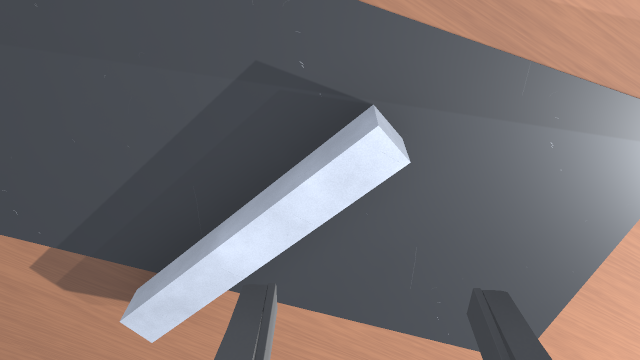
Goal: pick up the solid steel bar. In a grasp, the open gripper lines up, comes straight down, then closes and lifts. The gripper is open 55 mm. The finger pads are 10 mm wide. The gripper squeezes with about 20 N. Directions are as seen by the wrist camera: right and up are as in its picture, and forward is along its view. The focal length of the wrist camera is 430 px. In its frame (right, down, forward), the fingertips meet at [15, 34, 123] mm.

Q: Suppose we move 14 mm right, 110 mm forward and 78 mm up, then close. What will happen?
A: The fingers miss it, and close on air.
